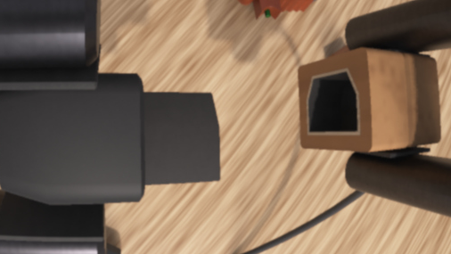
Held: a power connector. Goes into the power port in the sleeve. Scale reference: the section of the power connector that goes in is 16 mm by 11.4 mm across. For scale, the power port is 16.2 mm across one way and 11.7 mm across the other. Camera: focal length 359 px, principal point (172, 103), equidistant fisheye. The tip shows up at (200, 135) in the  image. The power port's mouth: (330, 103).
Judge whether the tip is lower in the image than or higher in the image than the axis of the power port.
Lower
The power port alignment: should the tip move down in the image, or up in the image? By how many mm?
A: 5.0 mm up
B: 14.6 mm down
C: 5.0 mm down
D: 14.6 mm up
A
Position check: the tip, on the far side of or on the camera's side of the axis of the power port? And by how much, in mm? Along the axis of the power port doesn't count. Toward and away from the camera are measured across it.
Camera's side, 8.8 mm
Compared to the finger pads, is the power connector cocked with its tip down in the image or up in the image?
Down
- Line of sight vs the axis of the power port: 50.6 deg
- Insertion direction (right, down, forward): [0.97, 0.00, 0.24]
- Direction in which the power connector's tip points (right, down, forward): [0.97, 0.00, 0.25]
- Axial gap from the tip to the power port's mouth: 31.5 mm
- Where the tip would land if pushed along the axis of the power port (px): (359, 128)
